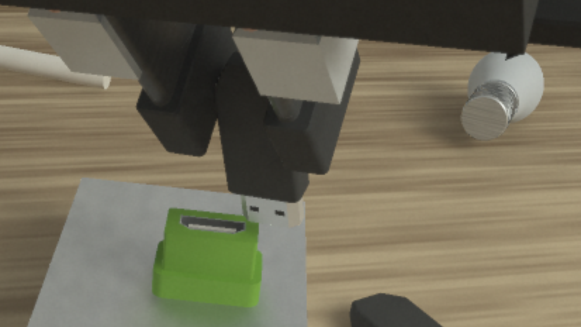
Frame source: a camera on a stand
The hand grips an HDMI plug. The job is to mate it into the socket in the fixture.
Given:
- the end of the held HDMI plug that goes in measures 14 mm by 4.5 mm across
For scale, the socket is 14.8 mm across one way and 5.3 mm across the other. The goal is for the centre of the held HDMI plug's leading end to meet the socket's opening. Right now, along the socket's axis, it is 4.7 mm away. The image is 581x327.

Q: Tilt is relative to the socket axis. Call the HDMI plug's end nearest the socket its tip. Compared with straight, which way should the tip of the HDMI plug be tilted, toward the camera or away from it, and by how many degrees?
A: Toward the camera, 11°
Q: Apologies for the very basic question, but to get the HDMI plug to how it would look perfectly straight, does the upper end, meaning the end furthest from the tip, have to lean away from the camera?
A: Yes
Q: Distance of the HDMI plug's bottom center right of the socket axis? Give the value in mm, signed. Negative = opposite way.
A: 13.5
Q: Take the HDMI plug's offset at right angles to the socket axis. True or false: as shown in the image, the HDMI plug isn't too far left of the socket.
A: True
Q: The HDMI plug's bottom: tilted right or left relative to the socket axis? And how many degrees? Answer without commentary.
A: Right, 12 deg
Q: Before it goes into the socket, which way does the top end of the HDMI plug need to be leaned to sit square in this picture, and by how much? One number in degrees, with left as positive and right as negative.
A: -12°
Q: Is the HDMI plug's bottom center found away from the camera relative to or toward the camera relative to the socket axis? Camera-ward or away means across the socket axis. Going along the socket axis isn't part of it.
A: Toward
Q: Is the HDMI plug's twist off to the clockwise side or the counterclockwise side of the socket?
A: clockwise
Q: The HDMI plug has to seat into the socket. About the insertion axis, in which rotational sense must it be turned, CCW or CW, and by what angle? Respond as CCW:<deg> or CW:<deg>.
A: CCW:20
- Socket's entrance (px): (212, 225)
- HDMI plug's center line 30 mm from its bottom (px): (259, 107)
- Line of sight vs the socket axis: 60 deg
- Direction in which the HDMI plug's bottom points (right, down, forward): [0.14, 0.68, 0.72]
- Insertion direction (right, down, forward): [-0.08, 0.79, 0.60]
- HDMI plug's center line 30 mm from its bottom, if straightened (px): (290, 95)
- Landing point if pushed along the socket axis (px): (269, 236)
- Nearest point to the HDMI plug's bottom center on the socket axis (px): (214, 207)
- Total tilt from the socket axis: 16 deg
